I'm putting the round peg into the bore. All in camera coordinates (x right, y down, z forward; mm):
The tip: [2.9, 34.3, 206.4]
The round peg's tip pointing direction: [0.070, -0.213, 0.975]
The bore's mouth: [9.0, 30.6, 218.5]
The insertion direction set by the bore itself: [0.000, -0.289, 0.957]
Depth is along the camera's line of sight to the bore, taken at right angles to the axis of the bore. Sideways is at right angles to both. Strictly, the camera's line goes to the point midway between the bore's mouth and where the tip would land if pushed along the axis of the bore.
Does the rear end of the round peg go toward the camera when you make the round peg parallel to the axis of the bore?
No
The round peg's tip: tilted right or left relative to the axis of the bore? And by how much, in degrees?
Right, 4 degrees
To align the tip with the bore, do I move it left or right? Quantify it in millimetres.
Right, 6.2 mm
